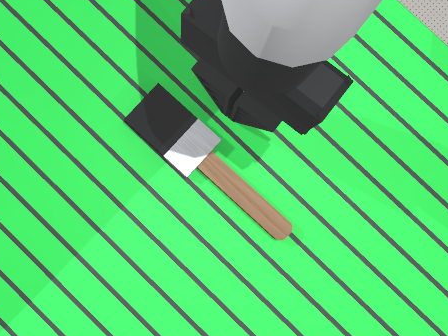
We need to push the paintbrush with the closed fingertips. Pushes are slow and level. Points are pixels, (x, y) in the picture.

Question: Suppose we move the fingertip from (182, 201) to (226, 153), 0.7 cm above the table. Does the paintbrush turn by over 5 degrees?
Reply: Yes.
